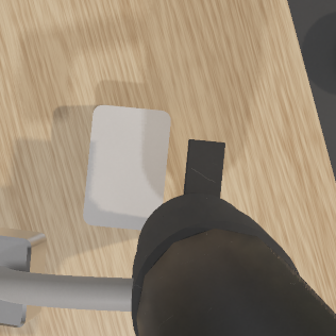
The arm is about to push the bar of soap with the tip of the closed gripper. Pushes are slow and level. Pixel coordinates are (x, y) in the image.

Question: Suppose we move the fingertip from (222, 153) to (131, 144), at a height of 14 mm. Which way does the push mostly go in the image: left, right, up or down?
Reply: left

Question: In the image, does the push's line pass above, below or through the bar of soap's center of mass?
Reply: Above it

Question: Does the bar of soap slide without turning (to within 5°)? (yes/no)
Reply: no
